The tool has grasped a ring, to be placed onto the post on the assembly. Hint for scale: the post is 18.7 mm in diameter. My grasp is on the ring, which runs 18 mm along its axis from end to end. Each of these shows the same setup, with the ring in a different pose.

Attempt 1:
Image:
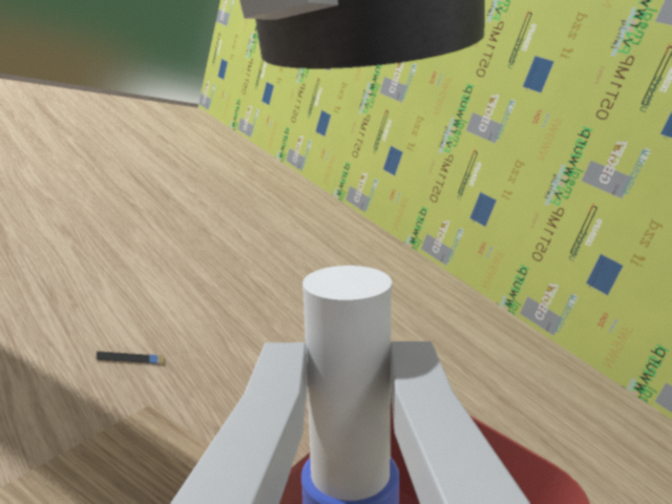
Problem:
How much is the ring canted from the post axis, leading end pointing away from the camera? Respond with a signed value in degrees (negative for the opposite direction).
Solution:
8
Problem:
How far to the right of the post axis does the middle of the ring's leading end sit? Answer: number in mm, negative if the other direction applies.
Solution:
5.1
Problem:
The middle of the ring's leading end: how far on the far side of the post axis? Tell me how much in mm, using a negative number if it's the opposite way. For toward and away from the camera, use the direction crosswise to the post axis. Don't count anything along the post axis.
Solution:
-2.6
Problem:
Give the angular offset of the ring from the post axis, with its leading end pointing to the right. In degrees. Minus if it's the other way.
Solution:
4
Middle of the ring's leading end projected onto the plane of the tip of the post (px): (371, 286)

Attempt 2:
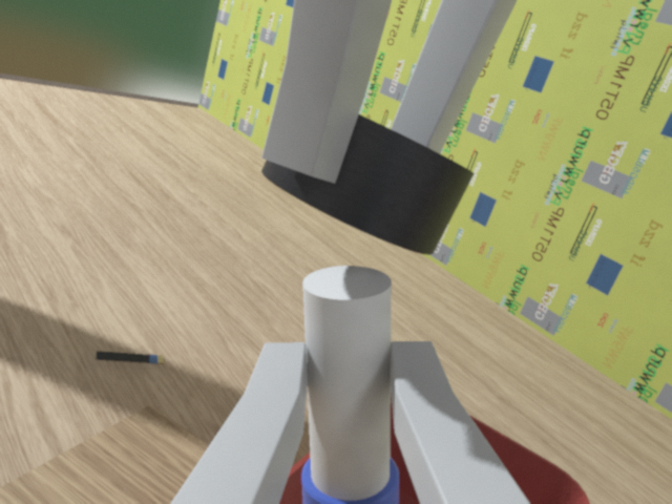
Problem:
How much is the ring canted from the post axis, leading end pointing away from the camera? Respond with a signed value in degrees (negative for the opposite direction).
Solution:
-9
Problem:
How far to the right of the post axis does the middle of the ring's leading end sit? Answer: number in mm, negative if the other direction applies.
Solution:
0.3
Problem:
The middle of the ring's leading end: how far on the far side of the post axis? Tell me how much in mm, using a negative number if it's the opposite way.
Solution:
5.1
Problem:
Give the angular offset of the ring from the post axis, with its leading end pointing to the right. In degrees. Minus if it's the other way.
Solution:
-27
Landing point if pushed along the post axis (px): (348, 272)

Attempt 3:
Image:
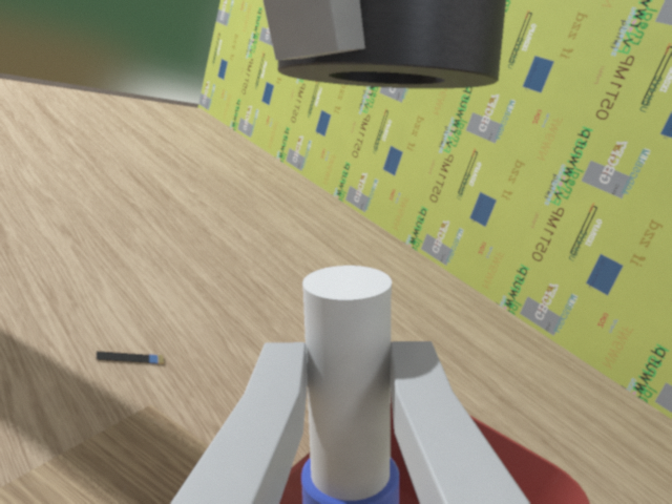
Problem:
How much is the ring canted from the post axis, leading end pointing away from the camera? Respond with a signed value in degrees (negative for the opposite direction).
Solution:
-9
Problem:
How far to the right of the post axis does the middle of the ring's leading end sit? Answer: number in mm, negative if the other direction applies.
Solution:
7.9
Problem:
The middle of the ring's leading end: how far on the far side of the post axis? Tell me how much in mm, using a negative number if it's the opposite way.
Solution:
-2.8
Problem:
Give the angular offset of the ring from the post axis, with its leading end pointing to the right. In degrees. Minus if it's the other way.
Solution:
-4
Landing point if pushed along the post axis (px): (385, 286)

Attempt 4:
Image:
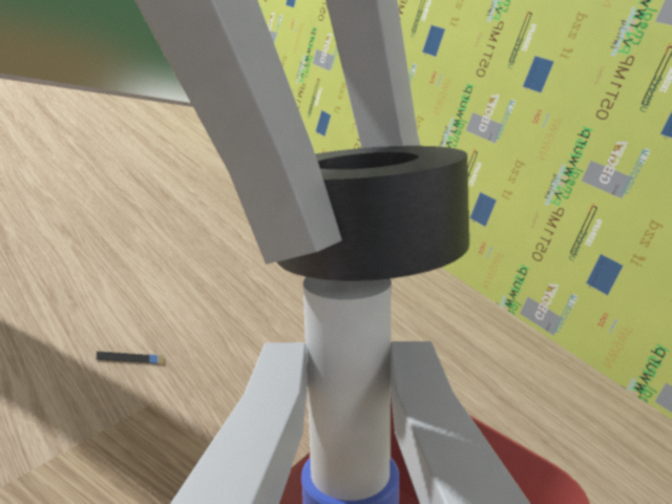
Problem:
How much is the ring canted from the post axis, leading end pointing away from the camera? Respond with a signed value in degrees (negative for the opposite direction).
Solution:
-3
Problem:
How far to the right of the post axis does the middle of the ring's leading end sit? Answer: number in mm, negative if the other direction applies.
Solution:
5.1
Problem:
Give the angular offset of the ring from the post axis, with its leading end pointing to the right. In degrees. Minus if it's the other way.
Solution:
4
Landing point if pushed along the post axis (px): (371, 281)

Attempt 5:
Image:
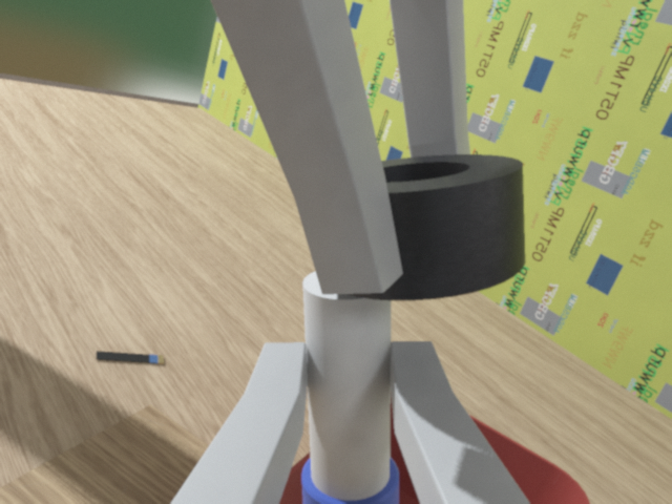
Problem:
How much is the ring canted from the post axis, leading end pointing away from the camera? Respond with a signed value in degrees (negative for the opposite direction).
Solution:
-3
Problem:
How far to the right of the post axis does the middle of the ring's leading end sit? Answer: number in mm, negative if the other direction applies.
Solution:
14.6
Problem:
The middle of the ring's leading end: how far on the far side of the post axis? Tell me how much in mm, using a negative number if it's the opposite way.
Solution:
-6.1
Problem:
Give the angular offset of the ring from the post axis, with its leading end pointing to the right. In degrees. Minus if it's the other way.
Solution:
5
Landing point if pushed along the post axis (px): (418, 293)

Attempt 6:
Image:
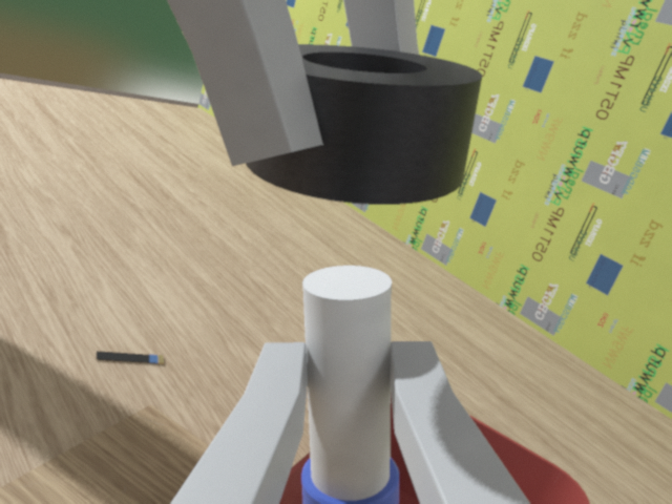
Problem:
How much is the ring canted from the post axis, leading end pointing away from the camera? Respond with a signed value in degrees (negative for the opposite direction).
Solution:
6
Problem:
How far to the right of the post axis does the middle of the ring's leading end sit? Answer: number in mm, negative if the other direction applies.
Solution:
1.7
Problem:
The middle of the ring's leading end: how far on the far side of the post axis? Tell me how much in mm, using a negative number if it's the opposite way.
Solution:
-8.1
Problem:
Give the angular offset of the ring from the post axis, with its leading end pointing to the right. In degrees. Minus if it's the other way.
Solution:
-6
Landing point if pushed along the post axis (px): (355, 297)

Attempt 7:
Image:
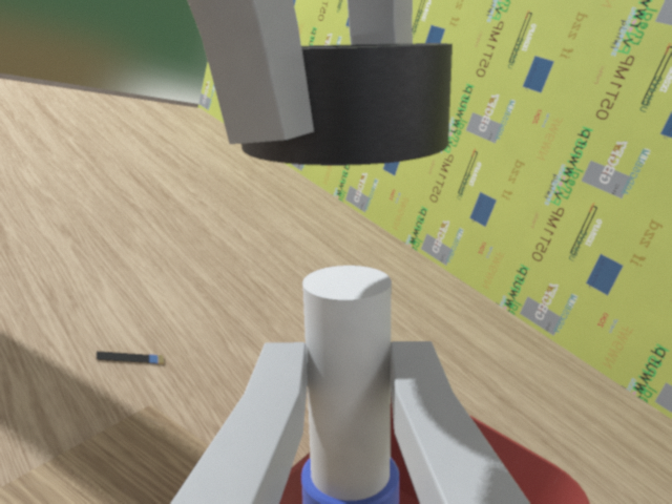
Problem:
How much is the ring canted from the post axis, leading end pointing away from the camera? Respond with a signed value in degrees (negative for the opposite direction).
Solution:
0
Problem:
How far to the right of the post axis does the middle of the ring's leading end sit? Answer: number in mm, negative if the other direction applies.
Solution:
0.0
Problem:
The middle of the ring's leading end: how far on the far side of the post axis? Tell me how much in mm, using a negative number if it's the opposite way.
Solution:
0.0
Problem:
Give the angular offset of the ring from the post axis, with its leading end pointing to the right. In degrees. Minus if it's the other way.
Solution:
0
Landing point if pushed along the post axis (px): (347, 281)

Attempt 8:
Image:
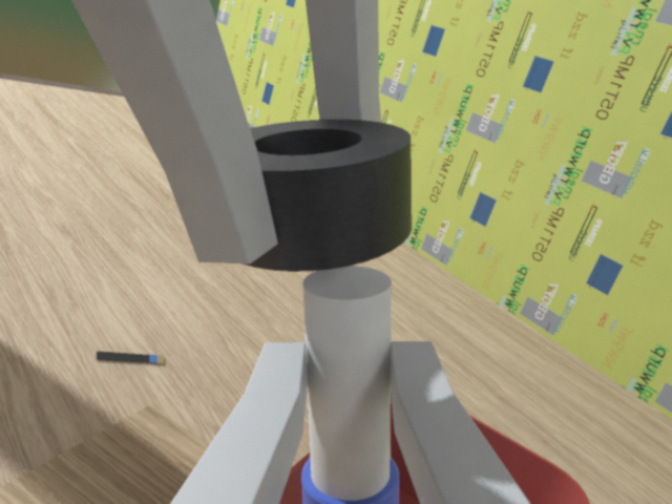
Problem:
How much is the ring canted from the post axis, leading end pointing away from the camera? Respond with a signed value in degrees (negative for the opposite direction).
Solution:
4
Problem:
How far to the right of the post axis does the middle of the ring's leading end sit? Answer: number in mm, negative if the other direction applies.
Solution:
-6.6
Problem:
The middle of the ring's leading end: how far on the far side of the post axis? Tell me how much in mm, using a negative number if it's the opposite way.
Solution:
-0.1
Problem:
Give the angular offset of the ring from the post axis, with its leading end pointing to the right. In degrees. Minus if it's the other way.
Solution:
2
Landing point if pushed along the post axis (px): (315, 282)
